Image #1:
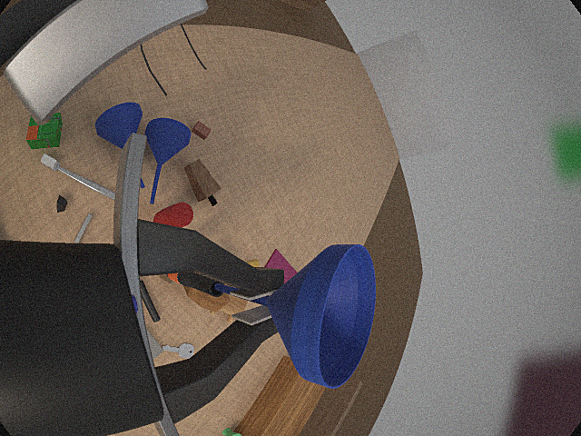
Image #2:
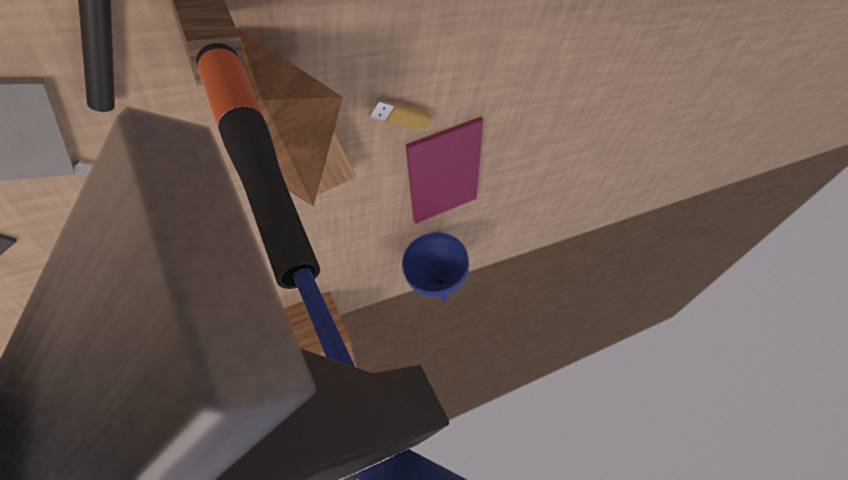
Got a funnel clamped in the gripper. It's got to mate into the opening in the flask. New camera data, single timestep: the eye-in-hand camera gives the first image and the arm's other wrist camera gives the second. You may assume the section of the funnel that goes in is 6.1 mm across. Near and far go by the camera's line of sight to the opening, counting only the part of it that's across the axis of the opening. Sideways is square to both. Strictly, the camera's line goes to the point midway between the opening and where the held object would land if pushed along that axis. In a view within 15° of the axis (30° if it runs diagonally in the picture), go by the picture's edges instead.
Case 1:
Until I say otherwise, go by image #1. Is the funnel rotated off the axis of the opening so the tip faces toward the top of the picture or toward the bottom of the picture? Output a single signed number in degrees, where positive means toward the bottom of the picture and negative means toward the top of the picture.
0
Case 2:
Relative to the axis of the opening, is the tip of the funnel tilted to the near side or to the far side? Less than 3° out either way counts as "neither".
Near side
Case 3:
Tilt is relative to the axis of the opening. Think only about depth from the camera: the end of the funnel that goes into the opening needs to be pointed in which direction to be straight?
Away from the camera
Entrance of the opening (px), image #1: [217, 288]
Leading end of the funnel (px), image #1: [217, 286]
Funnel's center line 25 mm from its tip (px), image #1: [240, 293]
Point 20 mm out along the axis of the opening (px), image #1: [232, 293]
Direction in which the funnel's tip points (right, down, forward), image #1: [-0.80, 0.06, 0.60]
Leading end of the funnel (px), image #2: [301, 273]
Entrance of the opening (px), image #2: [298, 275]
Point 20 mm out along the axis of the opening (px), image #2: [322, 337]
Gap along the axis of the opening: 0.4 mm
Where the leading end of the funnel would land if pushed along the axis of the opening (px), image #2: [301, 272]
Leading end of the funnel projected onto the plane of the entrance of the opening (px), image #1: [217, 286]
